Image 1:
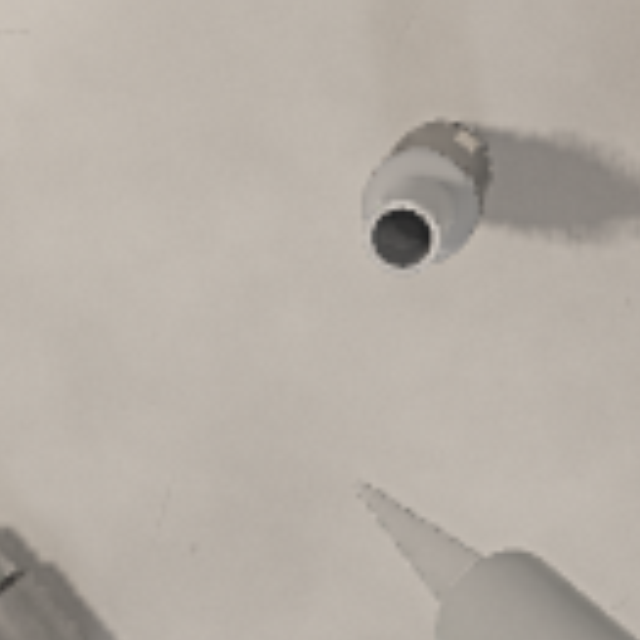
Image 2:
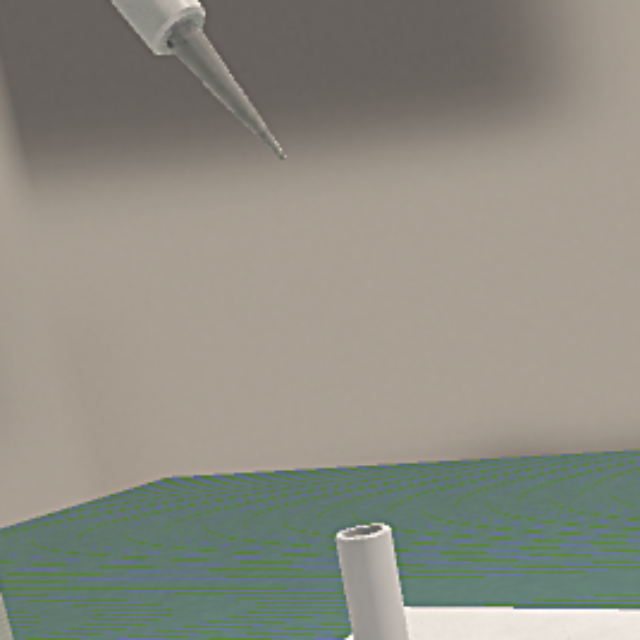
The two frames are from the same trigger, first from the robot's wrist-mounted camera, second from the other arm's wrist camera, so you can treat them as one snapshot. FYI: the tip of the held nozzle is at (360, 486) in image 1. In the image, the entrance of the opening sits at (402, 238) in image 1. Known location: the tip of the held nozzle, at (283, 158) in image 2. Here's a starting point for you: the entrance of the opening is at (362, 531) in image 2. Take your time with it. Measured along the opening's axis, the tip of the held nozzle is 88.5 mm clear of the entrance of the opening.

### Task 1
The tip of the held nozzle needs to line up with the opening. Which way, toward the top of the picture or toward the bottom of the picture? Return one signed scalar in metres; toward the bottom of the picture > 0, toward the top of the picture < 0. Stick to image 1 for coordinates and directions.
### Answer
-0.019
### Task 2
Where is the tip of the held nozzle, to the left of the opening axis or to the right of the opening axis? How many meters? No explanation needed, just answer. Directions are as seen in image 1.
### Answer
Right, 0.001 m
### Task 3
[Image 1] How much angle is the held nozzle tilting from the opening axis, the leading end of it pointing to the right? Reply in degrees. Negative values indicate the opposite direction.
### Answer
-29.8
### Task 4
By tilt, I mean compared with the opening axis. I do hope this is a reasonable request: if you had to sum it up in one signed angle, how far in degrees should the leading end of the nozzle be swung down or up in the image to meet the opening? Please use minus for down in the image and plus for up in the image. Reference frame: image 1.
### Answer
-10.2°
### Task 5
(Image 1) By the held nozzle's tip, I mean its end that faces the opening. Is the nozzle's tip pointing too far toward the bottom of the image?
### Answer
No
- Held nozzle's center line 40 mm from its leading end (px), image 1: (514, 628)
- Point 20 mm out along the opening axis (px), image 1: (391, 256)
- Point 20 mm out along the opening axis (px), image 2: (348, 449)
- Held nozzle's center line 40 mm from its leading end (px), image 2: (167, 16)
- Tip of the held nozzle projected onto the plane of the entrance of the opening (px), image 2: (348, 518)
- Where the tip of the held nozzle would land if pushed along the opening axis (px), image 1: (414, 344)
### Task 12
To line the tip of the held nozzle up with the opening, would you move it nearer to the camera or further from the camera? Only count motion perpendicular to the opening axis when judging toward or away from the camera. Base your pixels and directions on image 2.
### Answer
Nearer
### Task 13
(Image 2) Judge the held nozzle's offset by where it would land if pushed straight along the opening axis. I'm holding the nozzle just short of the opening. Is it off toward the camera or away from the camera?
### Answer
It's off away from the camera.
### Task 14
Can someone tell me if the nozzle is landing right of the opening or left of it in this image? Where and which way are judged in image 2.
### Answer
It's landing left of it.
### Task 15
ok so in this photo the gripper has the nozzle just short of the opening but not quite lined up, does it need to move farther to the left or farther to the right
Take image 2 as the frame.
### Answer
farther to the right
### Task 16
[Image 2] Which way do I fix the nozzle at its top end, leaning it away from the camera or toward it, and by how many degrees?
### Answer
Toward the camera, 9.0°
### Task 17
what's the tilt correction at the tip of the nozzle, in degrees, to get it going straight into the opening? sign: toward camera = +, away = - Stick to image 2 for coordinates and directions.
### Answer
-9.0°
